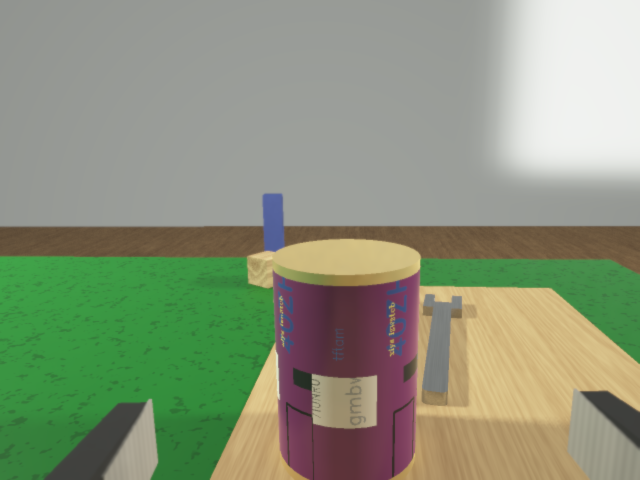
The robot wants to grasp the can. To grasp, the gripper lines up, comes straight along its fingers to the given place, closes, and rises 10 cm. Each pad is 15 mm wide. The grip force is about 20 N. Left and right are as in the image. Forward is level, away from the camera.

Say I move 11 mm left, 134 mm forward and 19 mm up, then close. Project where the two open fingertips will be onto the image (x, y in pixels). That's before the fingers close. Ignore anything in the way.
(222, 228) and (408, 225)

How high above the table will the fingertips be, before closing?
126 mm

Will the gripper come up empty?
Yes.
